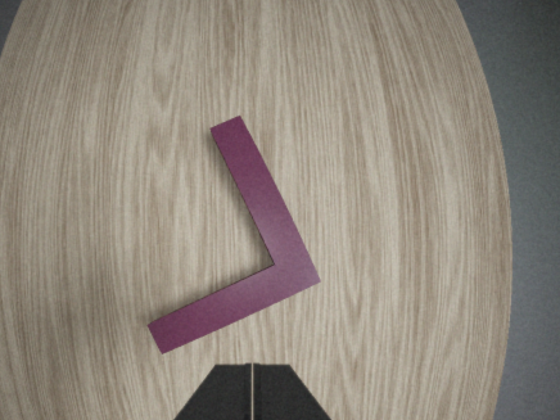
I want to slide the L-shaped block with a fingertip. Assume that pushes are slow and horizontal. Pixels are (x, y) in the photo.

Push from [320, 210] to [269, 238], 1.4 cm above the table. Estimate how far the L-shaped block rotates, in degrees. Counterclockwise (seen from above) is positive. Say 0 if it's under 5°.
0
